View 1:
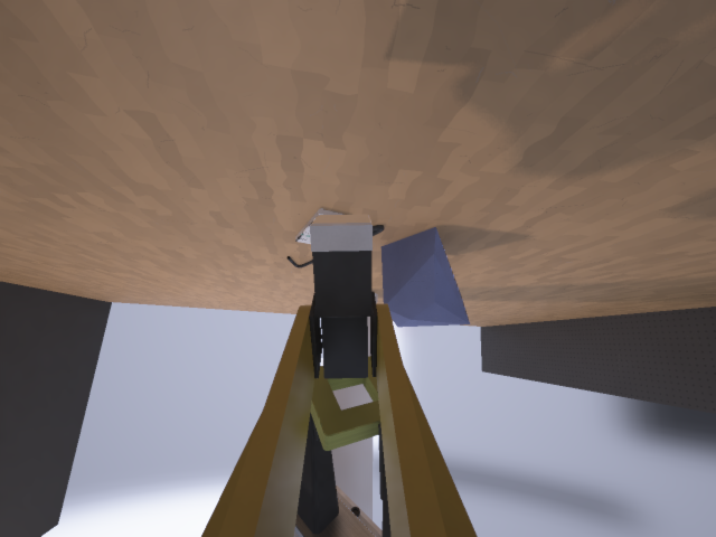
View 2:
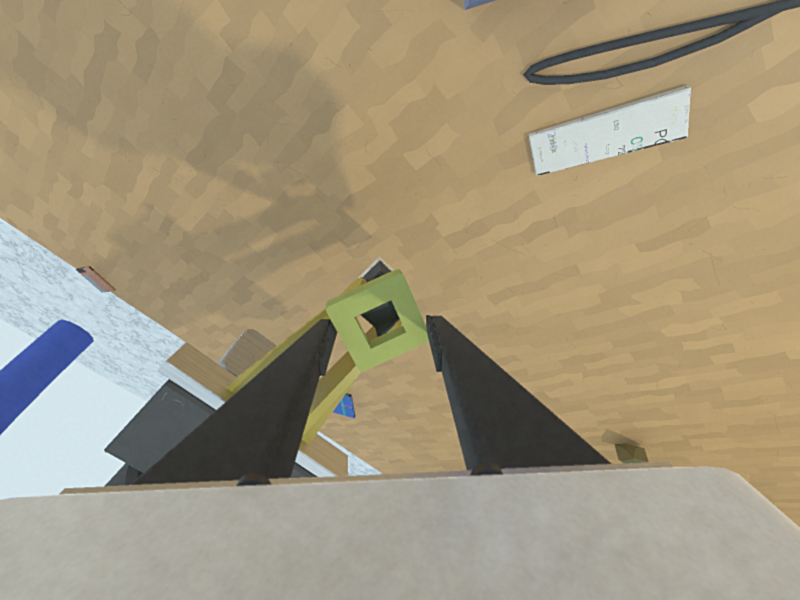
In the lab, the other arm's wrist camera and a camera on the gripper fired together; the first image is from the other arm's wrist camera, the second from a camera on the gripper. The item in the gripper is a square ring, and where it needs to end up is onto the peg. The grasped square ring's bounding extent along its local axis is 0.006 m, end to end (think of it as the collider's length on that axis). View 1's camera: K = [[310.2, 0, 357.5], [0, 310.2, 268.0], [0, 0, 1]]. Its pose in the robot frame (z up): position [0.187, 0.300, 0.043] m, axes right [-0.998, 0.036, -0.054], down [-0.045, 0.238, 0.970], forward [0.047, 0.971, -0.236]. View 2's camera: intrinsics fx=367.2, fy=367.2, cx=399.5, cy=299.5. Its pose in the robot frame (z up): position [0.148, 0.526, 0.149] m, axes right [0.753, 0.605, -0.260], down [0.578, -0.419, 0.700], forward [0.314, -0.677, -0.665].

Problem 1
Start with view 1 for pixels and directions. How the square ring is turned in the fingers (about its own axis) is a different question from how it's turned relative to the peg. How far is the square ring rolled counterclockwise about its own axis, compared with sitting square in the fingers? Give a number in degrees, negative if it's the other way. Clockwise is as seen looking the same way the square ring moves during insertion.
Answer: +21
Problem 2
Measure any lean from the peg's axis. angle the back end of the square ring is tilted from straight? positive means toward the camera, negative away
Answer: -4°
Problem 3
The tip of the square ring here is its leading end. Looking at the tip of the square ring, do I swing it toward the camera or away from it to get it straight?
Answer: Away
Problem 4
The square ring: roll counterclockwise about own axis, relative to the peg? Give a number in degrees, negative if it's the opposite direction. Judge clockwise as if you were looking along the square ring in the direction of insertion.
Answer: -22
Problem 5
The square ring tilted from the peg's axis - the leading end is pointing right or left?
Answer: right
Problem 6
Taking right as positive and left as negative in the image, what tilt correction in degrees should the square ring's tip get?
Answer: -6°
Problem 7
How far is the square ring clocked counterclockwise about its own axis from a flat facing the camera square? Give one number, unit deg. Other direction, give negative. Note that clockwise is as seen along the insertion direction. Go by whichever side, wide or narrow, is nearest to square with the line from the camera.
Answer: -27
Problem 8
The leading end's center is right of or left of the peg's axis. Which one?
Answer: right
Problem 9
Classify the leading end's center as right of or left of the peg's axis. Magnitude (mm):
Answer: 2.3 mm right
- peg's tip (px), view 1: (346, 365)
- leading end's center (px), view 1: (353, 388)
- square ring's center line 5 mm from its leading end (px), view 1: (352, 399)
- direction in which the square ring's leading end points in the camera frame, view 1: [0.09, -0.93, -0.37]
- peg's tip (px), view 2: (381, 312)
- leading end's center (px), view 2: (378, 318)
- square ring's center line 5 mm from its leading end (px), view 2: (380, 323)
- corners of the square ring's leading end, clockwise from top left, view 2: (324, 301), (399, 267), (427, 332), (359, 364)
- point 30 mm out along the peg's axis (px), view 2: (383, 345)
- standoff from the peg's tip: 10.4 mm
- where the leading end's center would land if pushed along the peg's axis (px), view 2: (378, 308)
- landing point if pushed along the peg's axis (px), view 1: (353, 364)
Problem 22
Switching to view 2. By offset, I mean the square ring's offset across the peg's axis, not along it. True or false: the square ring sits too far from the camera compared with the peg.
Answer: False
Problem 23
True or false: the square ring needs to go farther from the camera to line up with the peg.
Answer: True
